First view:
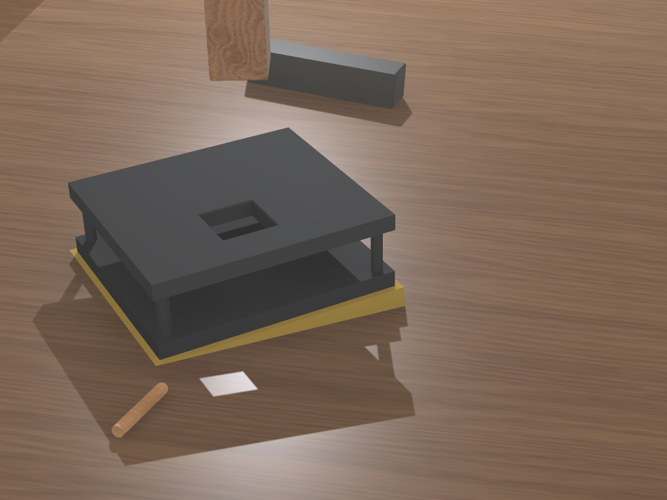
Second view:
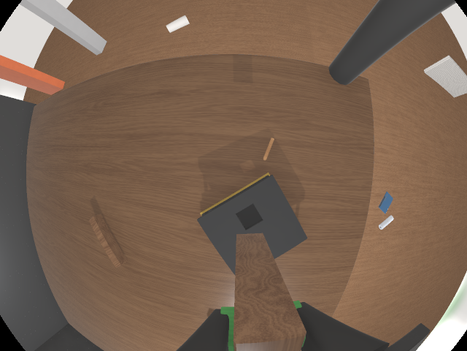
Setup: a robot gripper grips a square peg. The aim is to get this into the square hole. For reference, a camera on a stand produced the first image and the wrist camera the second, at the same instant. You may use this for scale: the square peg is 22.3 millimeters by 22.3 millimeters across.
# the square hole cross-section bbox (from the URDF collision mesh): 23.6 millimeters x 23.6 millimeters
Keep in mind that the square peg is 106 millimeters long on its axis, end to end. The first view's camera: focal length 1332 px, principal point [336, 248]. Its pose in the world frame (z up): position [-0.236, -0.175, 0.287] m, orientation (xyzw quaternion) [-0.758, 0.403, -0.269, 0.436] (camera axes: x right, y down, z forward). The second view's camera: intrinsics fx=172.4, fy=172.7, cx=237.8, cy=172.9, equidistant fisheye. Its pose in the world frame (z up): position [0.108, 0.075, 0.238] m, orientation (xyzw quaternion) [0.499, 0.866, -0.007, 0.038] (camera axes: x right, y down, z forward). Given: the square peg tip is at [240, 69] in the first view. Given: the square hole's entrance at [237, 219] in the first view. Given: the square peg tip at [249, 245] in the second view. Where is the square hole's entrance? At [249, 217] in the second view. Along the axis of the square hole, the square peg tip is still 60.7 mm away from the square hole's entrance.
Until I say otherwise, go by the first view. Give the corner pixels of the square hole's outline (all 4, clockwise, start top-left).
[199, 214], [251, 200], [276, 224], [223, 239]
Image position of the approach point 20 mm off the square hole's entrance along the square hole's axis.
[234, 175]
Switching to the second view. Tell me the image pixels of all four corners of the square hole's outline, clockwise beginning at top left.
[235, 213], [253, 203], [262, 220], [246, 229]
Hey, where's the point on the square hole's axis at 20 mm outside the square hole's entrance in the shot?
[250, 221]
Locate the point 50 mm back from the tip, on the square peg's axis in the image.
[255, 276]
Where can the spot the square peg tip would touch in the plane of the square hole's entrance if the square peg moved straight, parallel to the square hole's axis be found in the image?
[246, 225]
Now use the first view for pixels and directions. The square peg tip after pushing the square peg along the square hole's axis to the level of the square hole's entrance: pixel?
[249, 206]
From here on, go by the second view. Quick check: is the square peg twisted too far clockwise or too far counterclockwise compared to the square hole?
clockwise
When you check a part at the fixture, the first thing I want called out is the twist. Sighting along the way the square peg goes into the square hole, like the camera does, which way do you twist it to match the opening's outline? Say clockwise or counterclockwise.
counterclockwise
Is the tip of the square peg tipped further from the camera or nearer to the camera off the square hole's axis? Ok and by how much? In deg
0°
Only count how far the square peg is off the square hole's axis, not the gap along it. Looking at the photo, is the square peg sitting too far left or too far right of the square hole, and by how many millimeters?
Too far left, 5.8 mm
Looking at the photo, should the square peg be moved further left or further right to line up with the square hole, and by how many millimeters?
Further right, 5.8 mm
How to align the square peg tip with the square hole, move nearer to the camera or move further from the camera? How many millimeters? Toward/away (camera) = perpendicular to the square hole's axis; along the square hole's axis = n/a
nearer, 10.1 mm
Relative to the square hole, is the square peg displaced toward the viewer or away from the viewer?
Away from the viewer
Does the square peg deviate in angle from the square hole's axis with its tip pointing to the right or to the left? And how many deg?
0°
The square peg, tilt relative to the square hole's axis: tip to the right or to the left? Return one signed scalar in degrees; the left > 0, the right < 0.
0
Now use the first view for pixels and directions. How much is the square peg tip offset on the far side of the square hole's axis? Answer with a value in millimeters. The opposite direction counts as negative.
10.6
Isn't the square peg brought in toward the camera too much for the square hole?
No
